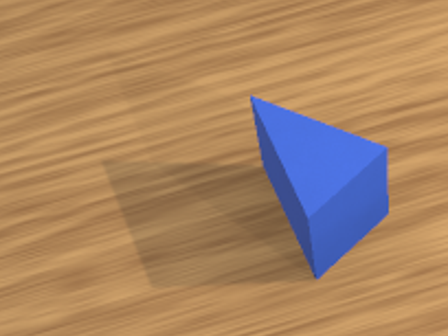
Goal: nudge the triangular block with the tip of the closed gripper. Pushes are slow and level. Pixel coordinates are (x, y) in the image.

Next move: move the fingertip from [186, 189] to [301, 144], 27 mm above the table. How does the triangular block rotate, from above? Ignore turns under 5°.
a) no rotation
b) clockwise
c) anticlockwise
b
